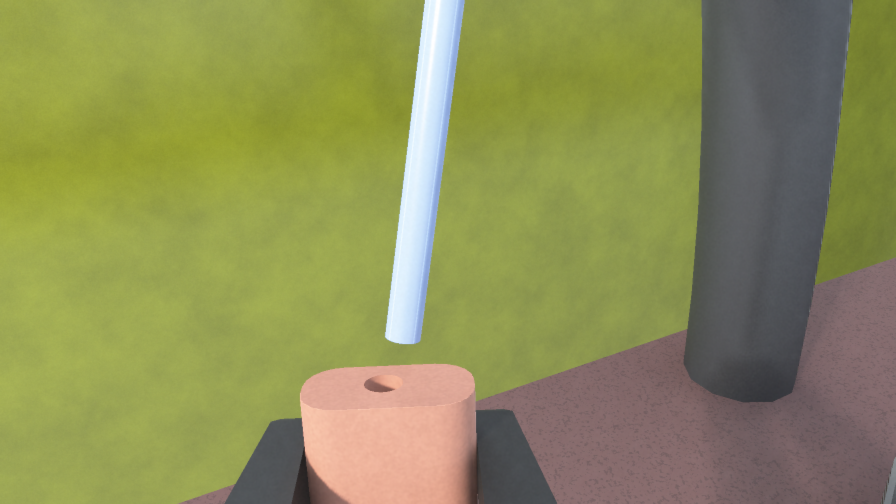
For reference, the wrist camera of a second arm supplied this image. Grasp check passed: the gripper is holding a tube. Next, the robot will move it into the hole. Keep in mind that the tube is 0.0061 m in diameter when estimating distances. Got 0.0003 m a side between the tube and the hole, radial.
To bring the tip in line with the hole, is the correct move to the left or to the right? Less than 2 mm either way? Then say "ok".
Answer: left

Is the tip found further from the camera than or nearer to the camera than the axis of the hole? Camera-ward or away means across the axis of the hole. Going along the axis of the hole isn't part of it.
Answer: further

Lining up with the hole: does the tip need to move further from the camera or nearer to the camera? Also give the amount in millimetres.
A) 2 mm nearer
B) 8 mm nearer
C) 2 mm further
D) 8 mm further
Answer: A

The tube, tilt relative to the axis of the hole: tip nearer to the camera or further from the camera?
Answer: nearer

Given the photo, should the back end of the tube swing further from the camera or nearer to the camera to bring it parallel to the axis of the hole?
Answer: nearer

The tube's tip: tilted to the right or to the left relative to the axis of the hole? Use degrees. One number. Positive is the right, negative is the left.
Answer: -9.7

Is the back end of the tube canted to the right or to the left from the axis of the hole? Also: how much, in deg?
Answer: right, 9.7 degrees

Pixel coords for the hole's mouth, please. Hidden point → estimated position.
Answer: [383, 383]

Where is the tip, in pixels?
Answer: [402, 337]

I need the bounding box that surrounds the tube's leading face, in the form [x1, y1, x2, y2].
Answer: [385, 331, 420, 344]

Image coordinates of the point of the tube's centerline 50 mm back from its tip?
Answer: [440, 36]

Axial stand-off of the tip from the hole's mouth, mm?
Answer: 7 mm

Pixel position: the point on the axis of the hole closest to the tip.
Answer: [381, 344]

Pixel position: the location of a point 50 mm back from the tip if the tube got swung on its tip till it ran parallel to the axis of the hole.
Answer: [386, 32]

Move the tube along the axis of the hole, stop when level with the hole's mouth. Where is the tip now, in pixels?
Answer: [404, 375]
